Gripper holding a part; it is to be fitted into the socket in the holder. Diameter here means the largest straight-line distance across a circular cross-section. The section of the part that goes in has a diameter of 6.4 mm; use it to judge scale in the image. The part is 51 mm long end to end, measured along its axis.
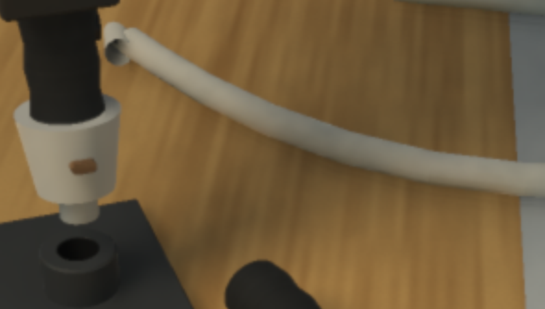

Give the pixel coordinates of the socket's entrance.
[78, 248]

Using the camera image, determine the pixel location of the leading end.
[79, 216]

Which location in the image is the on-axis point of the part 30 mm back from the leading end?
[58, 37]

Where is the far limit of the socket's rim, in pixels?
[76, 237]

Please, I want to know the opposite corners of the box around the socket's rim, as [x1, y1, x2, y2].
[57, 237, 98, 260]

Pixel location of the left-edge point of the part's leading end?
[60, 218]

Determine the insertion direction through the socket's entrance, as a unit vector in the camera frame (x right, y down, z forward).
[0.00, 0.75, 0.66]

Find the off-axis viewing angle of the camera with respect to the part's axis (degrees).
64.8 deg

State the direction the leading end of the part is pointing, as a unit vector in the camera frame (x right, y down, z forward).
[0.03, 0.83, 0.56]

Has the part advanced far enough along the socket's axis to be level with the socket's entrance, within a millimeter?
no

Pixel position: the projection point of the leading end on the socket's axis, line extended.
[73, 205]

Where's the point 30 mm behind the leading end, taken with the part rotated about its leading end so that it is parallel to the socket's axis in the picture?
[63, 46]

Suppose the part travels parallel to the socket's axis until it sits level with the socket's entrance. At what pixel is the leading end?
[83, 259]

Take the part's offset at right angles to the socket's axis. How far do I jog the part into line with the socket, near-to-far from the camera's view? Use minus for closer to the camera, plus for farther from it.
+3 mm

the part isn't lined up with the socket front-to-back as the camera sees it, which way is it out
forward, toward the camera

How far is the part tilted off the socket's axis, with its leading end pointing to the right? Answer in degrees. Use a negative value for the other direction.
1.1

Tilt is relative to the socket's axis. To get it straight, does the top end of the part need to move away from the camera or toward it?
Toward

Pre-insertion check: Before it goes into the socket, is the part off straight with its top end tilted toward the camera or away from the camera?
Its top end is tilted 7.3° away from the camera.

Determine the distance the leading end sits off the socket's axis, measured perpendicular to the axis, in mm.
3 mm
